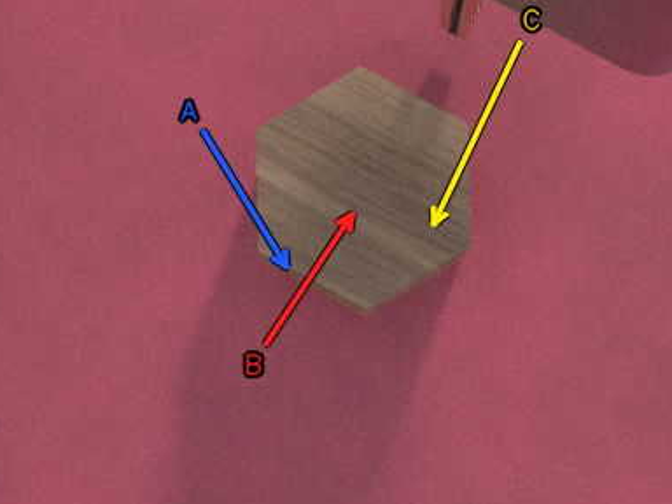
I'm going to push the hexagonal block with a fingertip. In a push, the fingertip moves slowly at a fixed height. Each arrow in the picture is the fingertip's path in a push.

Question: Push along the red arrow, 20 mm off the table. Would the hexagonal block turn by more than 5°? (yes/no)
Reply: no
